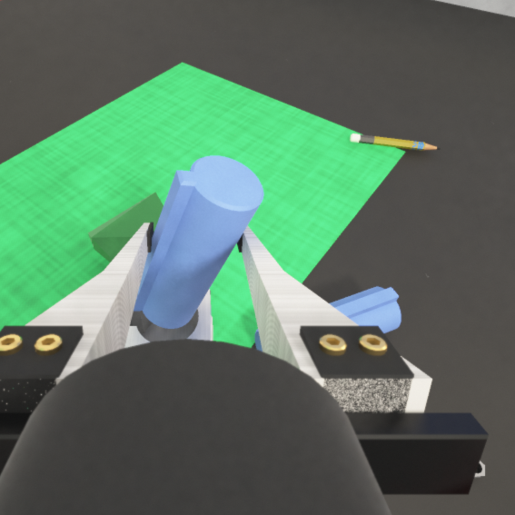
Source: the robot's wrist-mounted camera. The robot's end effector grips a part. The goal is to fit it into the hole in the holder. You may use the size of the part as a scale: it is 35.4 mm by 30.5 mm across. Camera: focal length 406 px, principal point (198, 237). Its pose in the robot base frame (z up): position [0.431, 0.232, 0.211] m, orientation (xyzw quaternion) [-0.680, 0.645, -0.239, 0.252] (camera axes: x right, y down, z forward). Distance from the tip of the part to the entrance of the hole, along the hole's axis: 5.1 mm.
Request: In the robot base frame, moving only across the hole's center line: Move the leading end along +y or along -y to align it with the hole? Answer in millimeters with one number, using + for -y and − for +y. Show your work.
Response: Move right ≈ -0.7 mm, along [0.20, -0.98, 0.00]
Move to the far side ≈ -4.2 mm, along [0.98, 0.20, 0.00]
y: -0.7 × -0.98 + -4.2 × 0.2 = -0.2 mm
So: 0.2
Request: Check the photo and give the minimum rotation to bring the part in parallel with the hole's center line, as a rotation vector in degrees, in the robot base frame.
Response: [-18, -2, 0]
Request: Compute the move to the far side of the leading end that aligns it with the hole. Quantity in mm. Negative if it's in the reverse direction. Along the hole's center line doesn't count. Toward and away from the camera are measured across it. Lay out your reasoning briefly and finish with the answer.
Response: Leading end at (167, 304), hole at (167, 316)
Gap along the axis ≈ 5.1 mm
Pushed straight in, it lands at (167, 309)
Its miss has a component of 6.7 px to the far side
Scale that way ≈ 1.58 px/mm
Offset = 6.7 / 1.58 = 4.2 mm
So: -4.2
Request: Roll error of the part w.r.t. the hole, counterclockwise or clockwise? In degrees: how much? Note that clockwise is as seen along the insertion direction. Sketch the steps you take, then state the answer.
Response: Across its leading end, its midline runs from (137, 305) to (195, 303)
Matched to the hole, that would run from (137, 299) to (195, 309)
So it's rolled about 13° counterclockwise
So: counterclockwise, 13 deg
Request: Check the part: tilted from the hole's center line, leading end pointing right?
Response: no
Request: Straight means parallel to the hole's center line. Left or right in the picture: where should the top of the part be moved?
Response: Left
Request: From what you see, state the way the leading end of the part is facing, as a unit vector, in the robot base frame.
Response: [-0.03, 0.31, -0.95]
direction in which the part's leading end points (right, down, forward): [-0.31, 0.63, 0.71]
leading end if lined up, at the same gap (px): (166, 311)
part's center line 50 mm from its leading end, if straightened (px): (160, 246)
